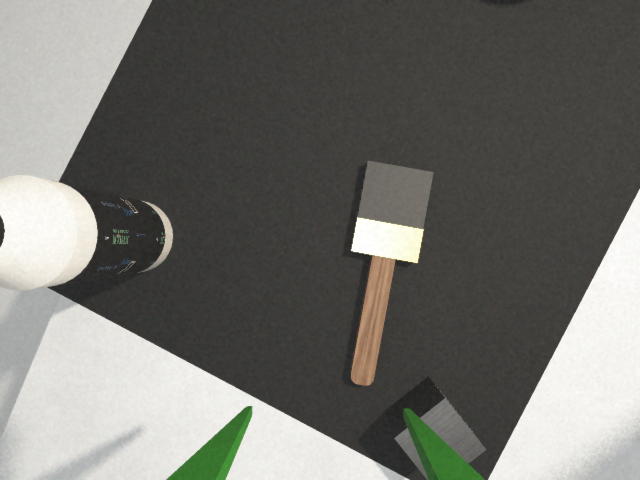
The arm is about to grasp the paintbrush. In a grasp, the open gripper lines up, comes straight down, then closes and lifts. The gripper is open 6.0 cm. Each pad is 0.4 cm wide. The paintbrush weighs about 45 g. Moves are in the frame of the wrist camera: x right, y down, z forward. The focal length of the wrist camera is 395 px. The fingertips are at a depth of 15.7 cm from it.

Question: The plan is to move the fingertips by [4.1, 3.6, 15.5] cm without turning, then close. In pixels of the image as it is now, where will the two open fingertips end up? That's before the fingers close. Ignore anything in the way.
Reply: [337, 371] and [413, 372]

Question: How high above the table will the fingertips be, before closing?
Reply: 0.4 cm

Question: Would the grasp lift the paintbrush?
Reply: Yes.

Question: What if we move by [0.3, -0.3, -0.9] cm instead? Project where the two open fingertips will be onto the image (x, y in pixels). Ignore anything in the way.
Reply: [256, 413] and [416, 415]

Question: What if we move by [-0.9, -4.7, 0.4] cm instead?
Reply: [231, 291] and [379, 292]

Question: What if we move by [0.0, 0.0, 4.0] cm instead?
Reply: [266, 375] and [386, 377]
